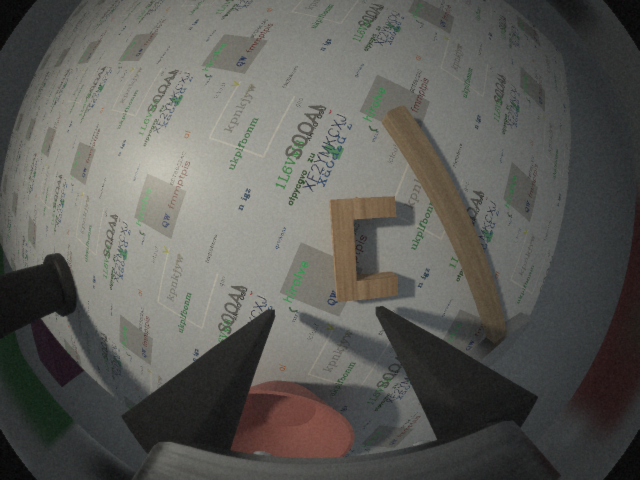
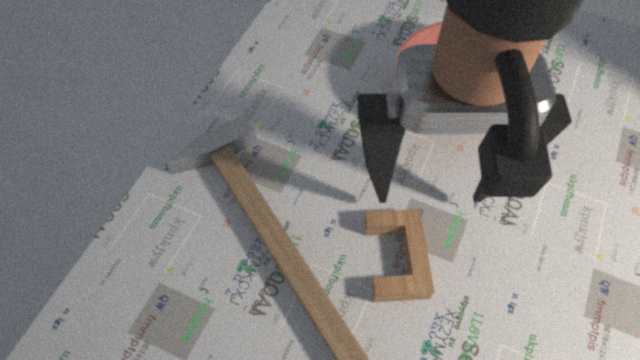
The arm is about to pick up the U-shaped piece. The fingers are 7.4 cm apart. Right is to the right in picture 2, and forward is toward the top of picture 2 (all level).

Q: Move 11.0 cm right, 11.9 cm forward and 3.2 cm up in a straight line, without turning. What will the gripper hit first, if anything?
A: The bowl
